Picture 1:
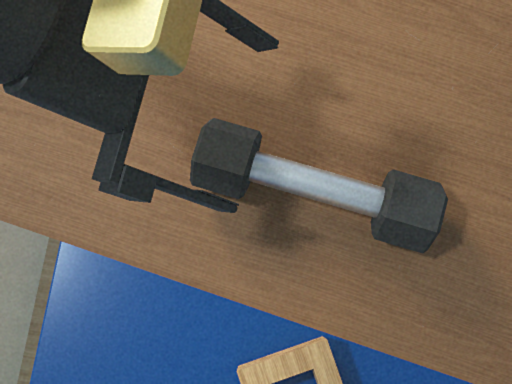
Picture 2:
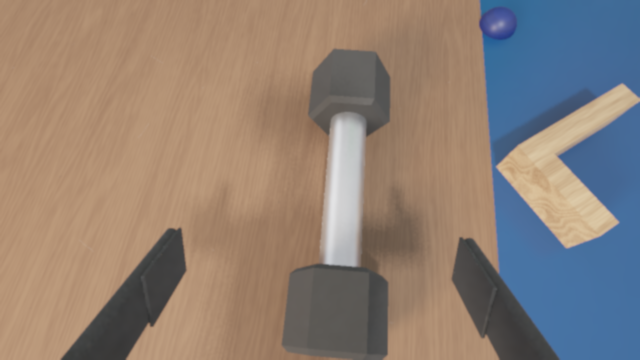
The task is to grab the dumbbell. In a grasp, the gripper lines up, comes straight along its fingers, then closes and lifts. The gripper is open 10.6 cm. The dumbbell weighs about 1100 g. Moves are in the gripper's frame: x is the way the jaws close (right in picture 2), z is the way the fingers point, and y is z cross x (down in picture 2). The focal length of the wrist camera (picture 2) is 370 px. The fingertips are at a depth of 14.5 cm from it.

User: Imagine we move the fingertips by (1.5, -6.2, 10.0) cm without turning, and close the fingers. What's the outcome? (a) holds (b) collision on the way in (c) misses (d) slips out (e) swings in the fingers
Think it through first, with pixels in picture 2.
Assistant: Open fingertips: (260, 65) and (442, 71)
Their height above the table: 6.6 cm
Way in: clear.
Between the pads: nothing. They close 1.5 cm short of it.
Answer: c
